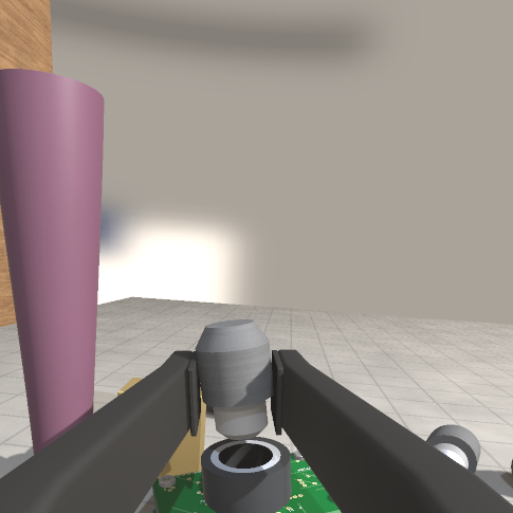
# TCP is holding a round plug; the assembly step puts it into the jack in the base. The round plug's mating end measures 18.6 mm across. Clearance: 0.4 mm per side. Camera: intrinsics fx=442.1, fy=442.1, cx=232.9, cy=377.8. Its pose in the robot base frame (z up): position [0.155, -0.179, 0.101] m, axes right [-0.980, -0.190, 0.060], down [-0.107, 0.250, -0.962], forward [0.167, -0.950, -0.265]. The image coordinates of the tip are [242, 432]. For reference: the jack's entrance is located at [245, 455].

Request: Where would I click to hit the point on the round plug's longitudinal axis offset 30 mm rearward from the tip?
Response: [232, 350]

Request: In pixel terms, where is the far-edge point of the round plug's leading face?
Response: [242, 426]

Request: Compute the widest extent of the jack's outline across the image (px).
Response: 54 px

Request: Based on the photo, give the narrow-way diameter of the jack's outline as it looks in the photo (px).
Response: 25 px

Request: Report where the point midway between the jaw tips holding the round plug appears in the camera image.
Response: [235, 380]

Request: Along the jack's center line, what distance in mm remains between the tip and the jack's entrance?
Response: 7.6 mm

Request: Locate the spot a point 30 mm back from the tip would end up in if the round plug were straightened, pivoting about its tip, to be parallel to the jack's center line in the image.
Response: [238, 350]

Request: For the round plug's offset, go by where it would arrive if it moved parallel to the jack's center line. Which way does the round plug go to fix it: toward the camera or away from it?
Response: Toward the camera, 2.9 mm.

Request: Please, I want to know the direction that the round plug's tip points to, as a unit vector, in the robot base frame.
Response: [-0.17, -0.02, -0.98]

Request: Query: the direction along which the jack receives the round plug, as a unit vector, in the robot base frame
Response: [-0.10, -0.05, -0.99]

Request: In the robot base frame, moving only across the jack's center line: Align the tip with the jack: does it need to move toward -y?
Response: no

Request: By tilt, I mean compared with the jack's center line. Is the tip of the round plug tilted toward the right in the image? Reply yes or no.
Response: yes

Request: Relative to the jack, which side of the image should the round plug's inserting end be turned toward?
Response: Left

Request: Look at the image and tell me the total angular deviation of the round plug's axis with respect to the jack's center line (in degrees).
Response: 4°
